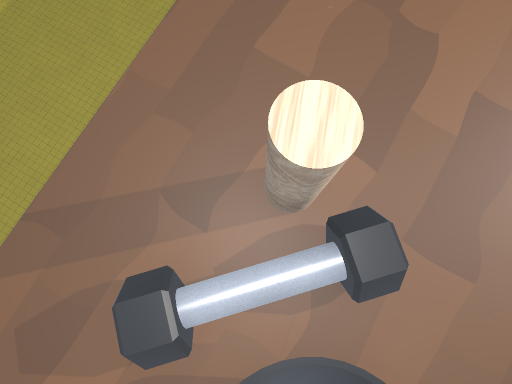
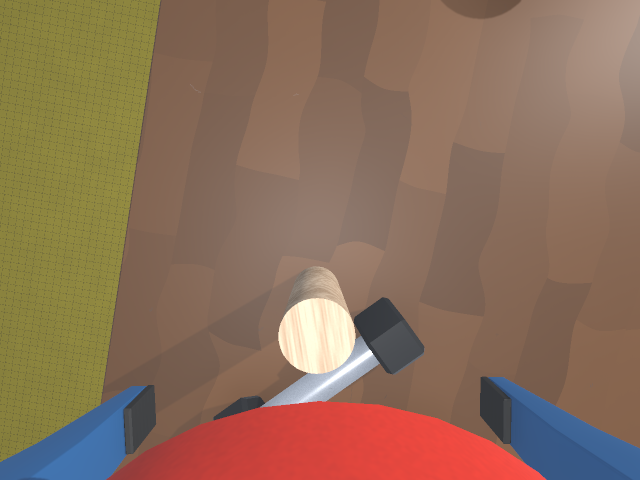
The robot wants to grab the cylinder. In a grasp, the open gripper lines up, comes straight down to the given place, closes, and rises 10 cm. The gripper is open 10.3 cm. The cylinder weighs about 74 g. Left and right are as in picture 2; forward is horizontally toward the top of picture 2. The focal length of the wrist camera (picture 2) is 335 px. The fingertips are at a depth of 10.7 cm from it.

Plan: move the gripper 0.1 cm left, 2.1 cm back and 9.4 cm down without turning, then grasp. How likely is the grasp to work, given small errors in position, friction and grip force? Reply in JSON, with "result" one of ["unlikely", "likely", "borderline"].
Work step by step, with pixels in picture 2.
Open fingertips: (230, 352) and (401, 348)
Their height above the table: 7.4 cm
Way in: clear.
The fingers overlap it by 3.8 cm from their tips.
They meet a corner or a slope.
That's too steep for friction to hold.
Answer: {"result": "unlikely"}

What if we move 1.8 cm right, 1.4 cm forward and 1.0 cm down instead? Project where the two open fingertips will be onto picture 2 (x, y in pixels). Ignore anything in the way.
(220, 349) and (516, 342)
